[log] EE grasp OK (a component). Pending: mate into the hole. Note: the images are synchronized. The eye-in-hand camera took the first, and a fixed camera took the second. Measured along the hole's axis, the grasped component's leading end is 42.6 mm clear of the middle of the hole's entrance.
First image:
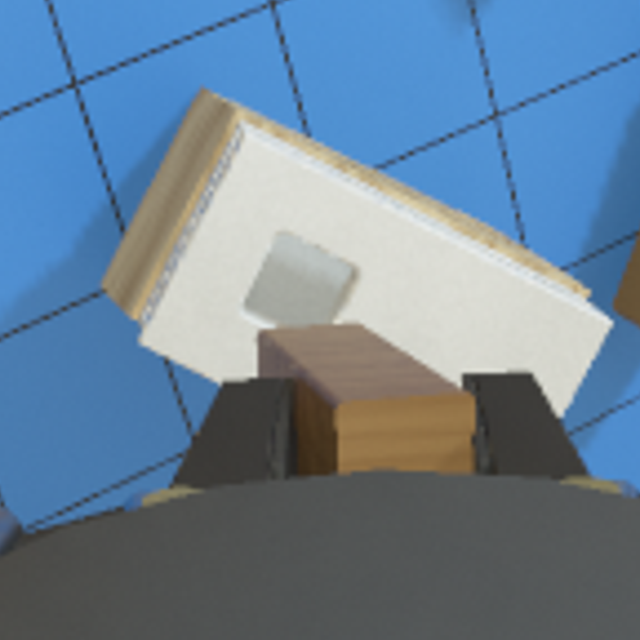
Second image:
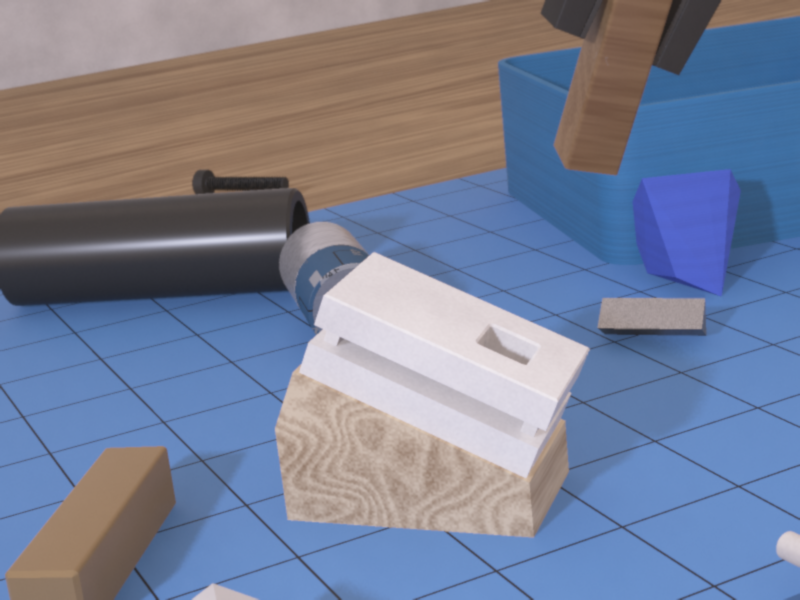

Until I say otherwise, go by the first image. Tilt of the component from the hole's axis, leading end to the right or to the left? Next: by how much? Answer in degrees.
6 degrees left

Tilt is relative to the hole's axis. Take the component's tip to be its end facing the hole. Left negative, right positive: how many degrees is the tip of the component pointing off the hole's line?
-6°

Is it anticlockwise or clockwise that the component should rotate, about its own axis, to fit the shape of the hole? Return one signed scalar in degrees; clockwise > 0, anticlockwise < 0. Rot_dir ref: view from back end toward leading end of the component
29

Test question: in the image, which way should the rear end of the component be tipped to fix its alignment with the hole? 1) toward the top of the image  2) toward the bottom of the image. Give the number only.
2

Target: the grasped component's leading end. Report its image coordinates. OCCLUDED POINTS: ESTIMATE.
[312, 379]

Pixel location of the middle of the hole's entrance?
[299, 291]

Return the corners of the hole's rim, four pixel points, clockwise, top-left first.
[280, 230], [361, 271], [319, 351], [238, 311]

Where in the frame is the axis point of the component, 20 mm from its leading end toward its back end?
[352, 416]

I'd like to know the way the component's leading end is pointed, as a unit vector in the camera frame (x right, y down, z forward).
[-0.21, -0.11, 0.97]

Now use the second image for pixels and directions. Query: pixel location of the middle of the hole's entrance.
[508, 343]

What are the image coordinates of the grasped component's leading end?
[585, 159]

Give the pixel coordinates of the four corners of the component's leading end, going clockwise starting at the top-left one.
[552, 143], [604, 150], [618, 175], [565, 169]

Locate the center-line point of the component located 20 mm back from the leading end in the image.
[613, 65]

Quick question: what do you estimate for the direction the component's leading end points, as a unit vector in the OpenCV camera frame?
[-0.20, 0.84, 0.51]

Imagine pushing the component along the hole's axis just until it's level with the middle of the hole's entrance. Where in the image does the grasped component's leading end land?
[513, 342]

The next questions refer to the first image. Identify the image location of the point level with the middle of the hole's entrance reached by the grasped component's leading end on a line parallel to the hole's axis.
[288, 301]
